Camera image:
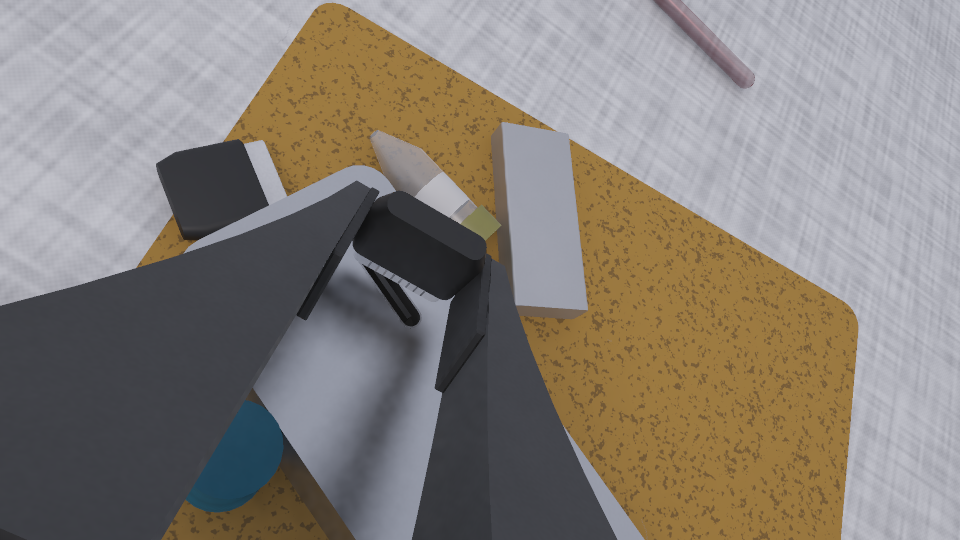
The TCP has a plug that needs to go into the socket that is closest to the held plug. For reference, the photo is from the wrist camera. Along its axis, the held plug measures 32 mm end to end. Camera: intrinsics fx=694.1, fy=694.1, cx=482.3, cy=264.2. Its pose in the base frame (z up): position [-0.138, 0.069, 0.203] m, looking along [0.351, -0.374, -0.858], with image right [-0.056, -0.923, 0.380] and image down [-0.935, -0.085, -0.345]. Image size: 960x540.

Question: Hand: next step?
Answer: Twist the plug 28.2 deg clockwise, as seen from its back end. Then slide it straight in.
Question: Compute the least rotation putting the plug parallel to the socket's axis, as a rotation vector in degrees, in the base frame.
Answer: [0, 0, 0]
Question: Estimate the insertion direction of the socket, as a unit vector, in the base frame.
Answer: [0.00, 0.00, -1.00]
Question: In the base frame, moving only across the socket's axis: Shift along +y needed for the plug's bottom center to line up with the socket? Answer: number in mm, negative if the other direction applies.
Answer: 0
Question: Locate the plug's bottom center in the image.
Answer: [397, 274]
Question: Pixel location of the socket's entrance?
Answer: [388, 285]
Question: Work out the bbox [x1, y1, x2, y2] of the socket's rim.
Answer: [353, 242, 423, 329]
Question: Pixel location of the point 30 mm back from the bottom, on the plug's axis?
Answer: [435, 228]
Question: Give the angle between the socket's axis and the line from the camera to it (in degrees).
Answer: 24.3 deg
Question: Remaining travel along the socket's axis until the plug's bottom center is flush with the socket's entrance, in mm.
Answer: 9 mm
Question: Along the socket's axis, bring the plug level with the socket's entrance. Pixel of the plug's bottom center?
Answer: [388, 285]
